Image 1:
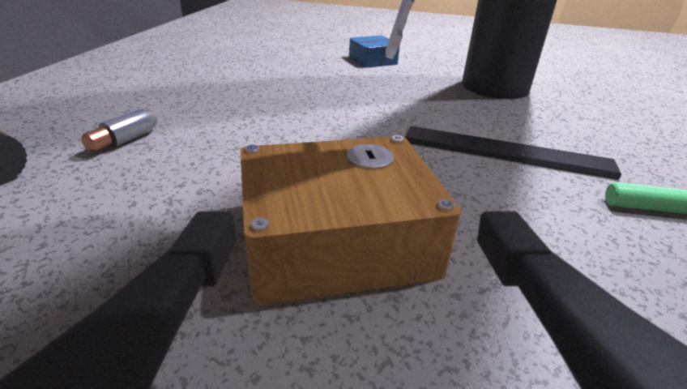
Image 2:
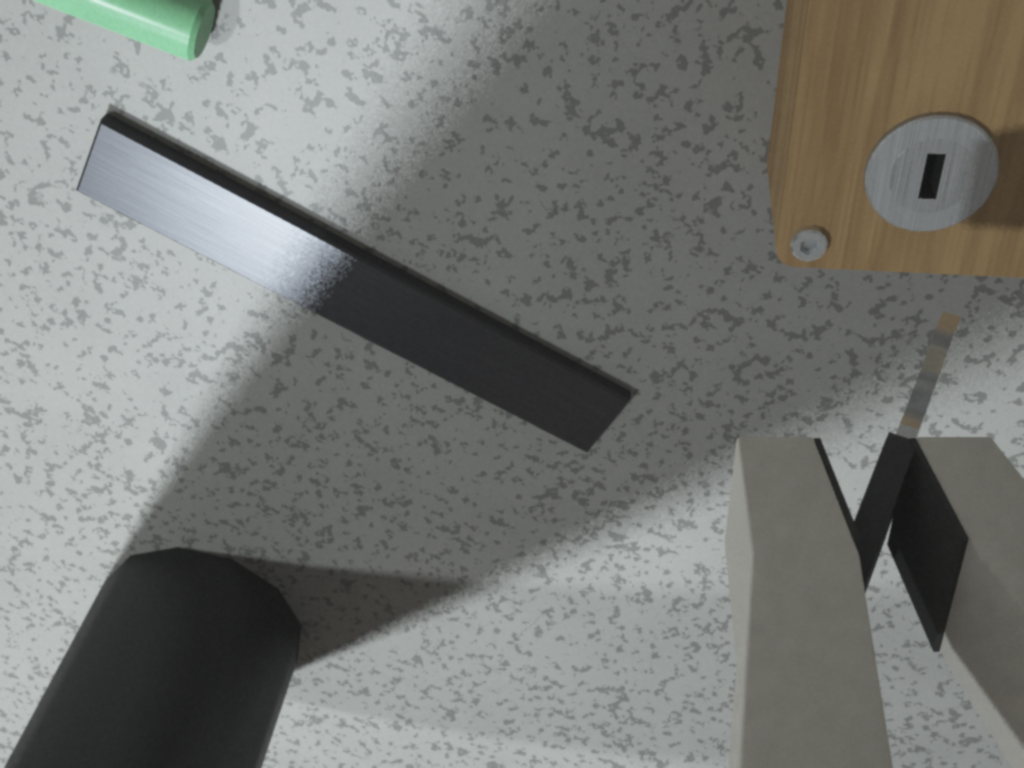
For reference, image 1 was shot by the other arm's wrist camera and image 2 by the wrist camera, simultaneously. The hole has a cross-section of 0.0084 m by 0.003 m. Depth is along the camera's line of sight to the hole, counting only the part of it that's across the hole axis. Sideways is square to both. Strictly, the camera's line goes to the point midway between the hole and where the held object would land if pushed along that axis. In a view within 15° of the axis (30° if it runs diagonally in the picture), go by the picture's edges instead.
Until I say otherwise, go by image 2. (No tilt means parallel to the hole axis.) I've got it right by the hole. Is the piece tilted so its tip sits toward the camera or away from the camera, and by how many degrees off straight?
Tip toward the camera, 6°

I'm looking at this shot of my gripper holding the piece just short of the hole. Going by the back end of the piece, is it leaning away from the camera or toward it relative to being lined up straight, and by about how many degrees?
Away from the camera, 6°

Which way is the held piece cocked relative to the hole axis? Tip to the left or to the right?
Right

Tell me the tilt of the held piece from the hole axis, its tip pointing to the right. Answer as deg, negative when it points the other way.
26

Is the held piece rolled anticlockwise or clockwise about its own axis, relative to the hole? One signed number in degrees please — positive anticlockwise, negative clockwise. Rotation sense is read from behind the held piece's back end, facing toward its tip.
-1
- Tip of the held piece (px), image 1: (389,57)
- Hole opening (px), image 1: (370,154)
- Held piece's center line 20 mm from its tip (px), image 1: (406,7)
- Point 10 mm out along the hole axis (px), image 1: (372,134)
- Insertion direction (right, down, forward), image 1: [-0.04, 0.83, 0.56]
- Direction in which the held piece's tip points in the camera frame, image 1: [-0.32, 0.93, 0.20]
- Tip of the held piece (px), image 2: (950,319)
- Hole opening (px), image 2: (931,176)
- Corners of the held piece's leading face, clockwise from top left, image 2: (943,311), (961,316), (957,327), (939,322)
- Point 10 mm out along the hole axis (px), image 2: (941,204)
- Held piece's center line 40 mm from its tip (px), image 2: (863,550)
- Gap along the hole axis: 44.1 mm
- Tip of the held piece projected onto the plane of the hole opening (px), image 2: (905,175)
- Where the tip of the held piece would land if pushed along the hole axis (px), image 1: (379,154)
